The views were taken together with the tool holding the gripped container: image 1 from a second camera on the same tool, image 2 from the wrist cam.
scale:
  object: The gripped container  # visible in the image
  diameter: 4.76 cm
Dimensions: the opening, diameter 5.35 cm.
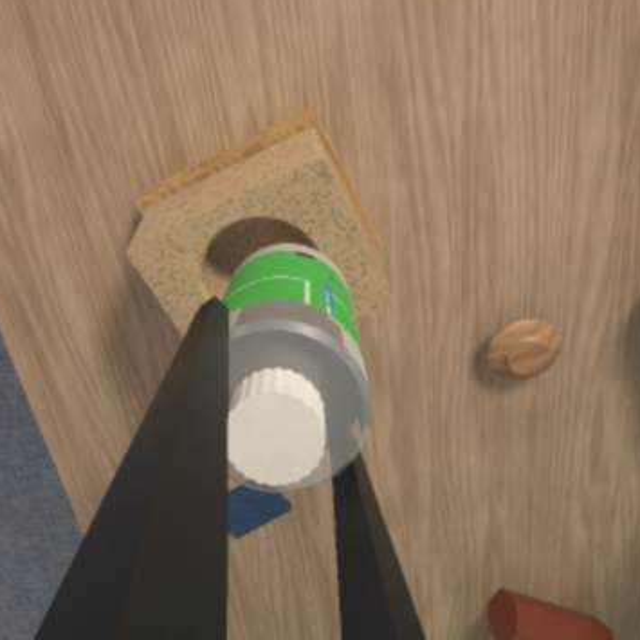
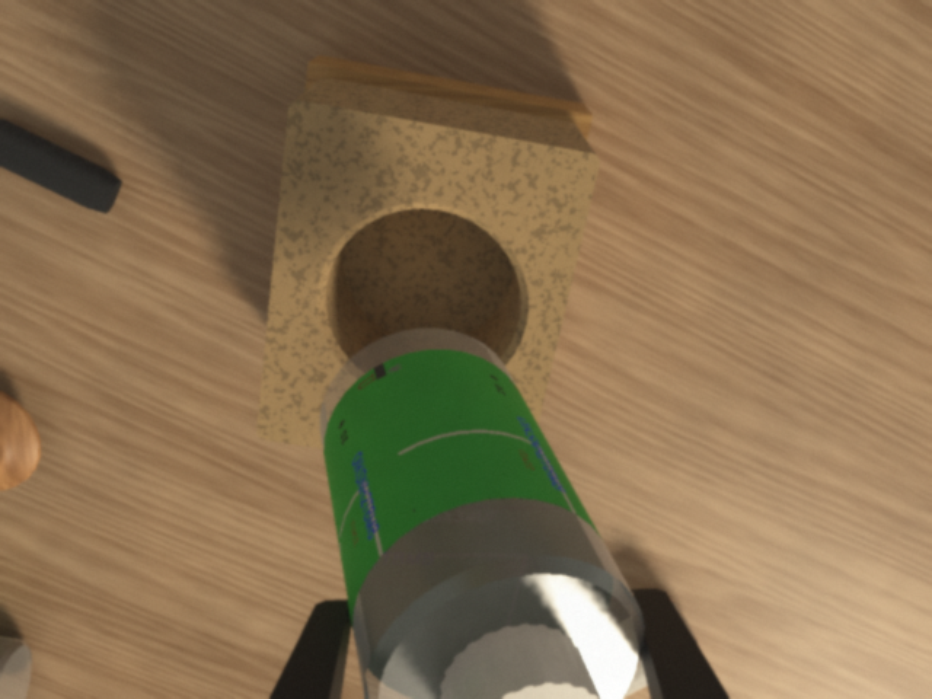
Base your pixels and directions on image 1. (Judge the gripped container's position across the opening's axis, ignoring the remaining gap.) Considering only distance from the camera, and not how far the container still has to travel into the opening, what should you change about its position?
Move it farther from the camera
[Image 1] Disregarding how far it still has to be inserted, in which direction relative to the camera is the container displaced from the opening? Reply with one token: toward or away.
toward
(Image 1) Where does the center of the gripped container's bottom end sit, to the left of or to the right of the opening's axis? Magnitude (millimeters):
11 mm right
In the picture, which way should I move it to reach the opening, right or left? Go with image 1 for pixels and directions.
left
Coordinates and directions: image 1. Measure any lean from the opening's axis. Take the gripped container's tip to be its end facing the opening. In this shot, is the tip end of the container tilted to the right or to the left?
It's tilted to the right.
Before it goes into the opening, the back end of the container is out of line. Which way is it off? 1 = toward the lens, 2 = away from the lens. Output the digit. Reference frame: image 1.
1
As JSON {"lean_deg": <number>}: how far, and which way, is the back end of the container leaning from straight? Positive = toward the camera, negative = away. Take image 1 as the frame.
{"lean_deg": 13}
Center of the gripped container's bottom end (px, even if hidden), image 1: (287, 301)
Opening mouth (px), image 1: (260, 274)
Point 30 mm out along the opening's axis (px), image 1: (260, 311)
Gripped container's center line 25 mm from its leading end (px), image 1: (285, 325)
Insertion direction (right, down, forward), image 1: [0.00, -0.40, 0.92]
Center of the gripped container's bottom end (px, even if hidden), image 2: (418, 413)
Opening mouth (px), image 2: (423, 306)
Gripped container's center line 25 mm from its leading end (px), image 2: (439, 472)
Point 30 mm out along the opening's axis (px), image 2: (417, 350)
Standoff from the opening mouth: 36 mm
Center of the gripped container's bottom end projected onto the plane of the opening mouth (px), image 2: (424, 353)
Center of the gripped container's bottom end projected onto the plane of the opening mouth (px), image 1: (285, 257)
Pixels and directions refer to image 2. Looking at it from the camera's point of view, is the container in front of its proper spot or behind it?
behind
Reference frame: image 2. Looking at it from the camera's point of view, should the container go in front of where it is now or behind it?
front
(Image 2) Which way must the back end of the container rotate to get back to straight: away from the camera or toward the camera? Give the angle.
Toward the camera, 3°
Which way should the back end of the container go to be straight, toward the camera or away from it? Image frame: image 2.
Toward the camera, by 3°.
